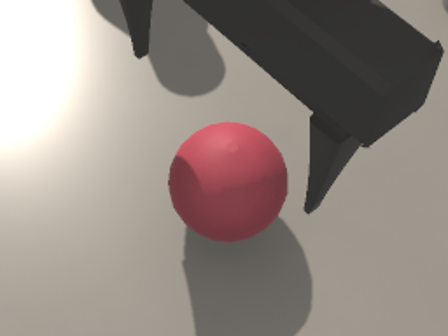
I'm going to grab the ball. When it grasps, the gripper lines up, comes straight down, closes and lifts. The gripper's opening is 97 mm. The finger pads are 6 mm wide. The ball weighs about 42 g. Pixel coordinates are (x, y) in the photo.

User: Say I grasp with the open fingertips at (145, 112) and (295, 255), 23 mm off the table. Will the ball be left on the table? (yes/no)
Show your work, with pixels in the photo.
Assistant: Way in: clear.
The fingers overlap it by 28 mm from their tips.
Width at the pads: 51 mm
Once gripped, the pads press on it head-on.
Weight: about 42 g
Center of mass: (228, 182), 2 mm horizontally from the middle of where it's gripped
The pads can hold that.
Answer: no
